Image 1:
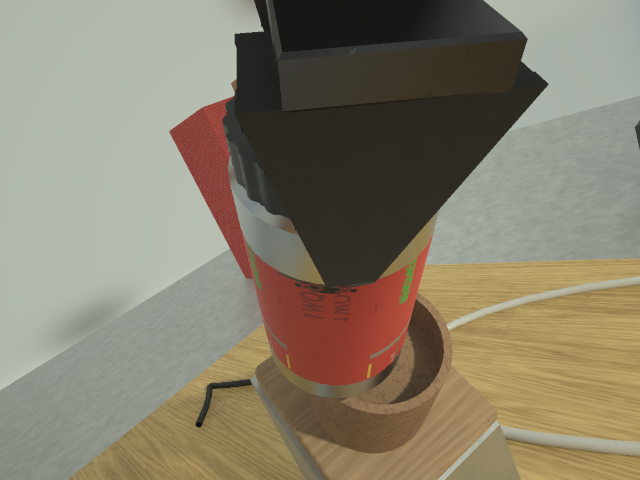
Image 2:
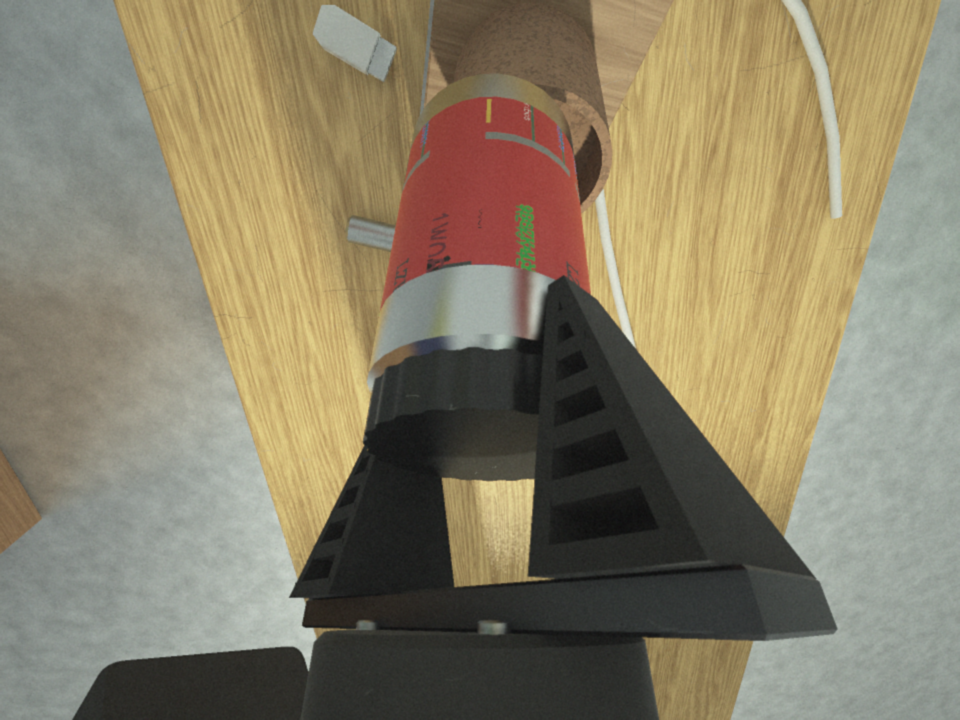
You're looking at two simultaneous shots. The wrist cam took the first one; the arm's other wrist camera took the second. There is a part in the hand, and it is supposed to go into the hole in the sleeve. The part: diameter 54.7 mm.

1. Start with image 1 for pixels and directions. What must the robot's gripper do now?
Shift the part 18 mm right and 5 mm away from the camera. Then push it straight in.
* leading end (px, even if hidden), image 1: (335, 334)
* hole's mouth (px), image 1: (377, 339)
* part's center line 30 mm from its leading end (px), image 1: (335, 293)
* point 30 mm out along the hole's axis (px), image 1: (384, 301)
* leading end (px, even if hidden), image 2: (491, 156)
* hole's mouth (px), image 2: (526, 172)
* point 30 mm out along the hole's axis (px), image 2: (527, 228)
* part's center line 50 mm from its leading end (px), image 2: (488, 265)
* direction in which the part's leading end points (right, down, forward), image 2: [0.03, -0.87, 0.49]
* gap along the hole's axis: 9 mm
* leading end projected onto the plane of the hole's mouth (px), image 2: (492, 140)
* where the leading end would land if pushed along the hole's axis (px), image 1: (335, 344)
